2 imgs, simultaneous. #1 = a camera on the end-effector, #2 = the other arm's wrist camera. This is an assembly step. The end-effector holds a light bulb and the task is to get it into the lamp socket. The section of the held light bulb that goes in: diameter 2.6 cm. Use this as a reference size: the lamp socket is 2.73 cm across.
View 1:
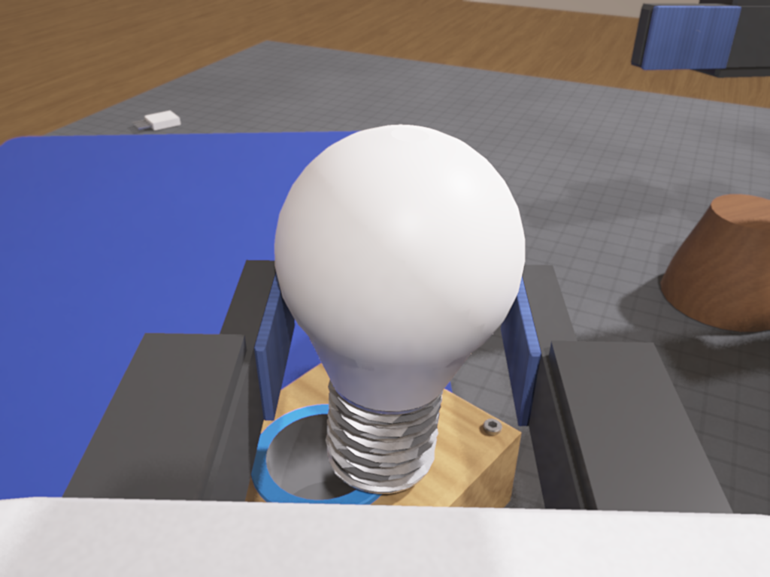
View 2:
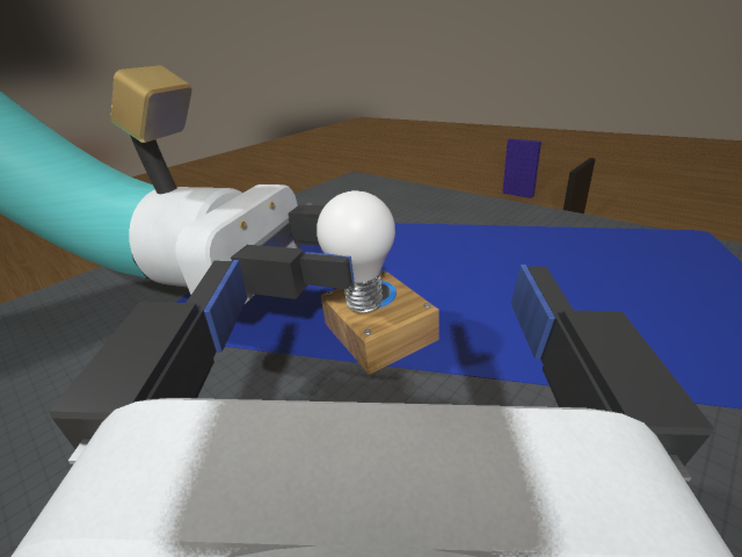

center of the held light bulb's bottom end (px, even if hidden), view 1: (379, 454)
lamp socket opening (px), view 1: (323, 453)
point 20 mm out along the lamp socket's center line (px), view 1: (319, 391)
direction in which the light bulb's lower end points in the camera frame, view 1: [-0.07, 0.84, 0.54]
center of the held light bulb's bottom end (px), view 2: (364, 301)
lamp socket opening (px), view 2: (371, 292)
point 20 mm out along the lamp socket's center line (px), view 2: (369, 268)
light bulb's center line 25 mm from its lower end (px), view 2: (361, 272)
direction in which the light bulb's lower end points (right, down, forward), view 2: [0.08, 0.81, 0.58]
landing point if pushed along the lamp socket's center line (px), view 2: (364, 302)
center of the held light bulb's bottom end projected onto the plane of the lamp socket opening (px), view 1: (379, 457)
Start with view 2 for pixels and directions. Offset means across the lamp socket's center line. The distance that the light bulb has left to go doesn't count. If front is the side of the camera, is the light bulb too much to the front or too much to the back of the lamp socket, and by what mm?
Too much to the front, 12.2 mm.
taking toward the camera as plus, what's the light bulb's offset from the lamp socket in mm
+12.2 mm
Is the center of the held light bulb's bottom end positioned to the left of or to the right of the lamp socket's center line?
left
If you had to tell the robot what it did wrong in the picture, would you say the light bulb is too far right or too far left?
I'd say it's too far left.
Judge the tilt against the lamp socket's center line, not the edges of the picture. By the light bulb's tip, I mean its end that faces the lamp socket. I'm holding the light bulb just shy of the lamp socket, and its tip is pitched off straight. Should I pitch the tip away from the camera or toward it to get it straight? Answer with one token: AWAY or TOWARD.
TOWARD
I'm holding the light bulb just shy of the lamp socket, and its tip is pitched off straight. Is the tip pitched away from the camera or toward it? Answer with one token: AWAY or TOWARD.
AWAY
